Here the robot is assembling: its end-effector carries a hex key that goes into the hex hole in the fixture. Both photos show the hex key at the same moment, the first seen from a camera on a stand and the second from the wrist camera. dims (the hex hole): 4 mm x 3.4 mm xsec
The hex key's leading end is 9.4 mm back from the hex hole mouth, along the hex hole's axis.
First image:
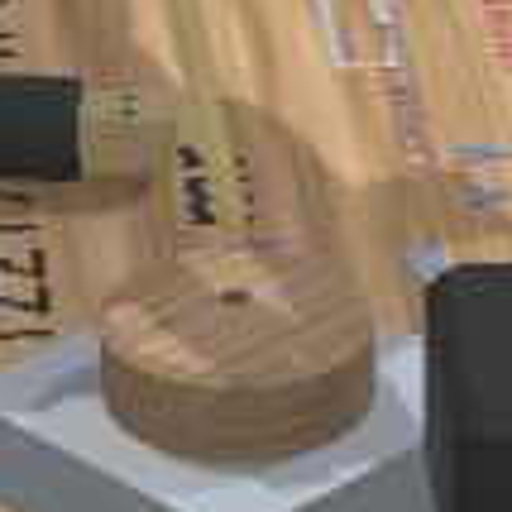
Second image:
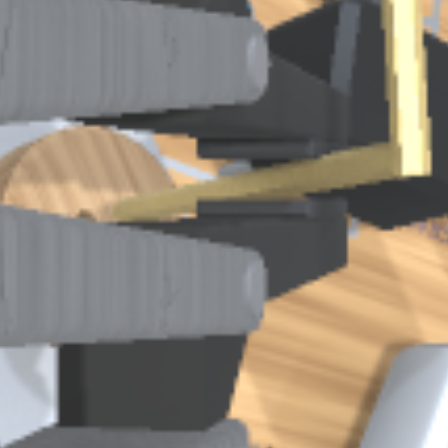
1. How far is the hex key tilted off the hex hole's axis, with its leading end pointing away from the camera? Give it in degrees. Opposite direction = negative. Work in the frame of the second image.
16
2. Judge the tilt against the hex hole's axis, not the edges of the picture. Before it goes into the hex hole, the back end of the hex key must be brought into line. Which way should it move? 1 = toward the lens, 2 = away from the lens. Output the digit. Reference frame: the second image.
2
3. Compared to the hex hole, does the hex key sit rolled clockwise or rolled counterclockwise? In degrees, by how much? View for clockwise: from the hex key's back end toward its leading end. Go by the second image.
Unclear from this view: somewhere between 43° clockwise and 3° counterclockwise. I'd look again from closer, or from another side.
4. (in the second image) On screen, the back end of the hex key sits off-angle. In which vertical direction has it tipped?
Down
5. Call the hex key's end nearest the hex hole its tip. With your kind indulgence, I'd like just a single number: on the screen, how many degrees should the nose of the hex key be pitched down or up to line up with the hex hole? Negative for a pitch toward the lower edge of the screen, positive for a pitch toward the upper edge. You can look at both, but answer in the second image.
-3°
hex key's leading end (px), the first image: [233, 222]
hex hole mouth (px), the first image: [235, 296]
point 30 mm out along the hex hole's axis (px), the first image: [229, 56]
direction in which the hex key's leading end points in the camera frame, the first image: [0.18, 0.87, 0.46]
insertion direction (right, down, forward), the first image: [-0.03, 0.79, 0.62]
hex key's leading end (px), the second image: [124, 211]
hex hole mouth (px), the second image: [87, 223]
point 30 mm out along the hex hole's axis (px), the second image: [214, 181]
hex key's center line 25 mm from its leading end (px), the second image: [193, 198]
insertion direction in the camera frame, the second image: [-0.70, 0.21, 0.68]
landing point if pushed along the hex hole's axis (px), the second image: [87, 223]
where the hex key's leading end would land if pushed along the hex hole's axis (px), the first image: [234, 295]
